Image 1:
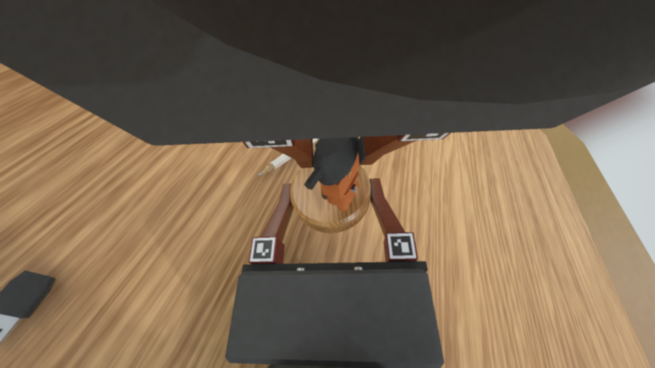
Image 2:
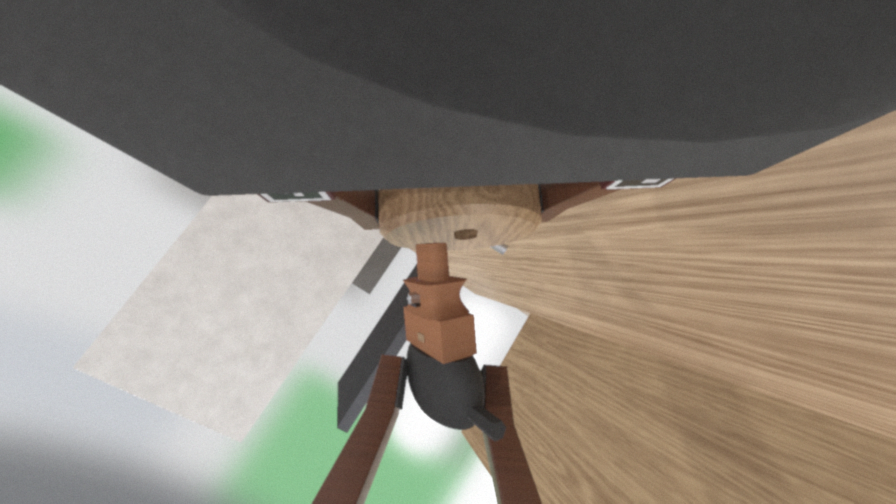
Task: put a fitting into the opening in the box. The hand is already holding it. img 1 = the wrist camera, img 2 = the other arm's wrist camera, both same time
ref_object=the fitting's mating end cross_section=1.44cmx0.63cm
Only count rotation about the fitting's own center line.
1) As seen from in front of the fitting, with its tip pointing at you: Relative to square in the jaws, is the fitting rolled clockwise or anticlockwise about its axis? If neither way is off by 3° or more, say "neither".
anticlockwise

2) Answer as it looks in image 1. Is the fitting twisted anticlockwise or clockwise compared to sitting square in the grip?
clockwise

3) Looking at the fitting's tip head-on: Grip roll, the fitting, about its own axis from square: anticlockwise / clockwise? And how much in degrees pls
anticlockwise, 32°
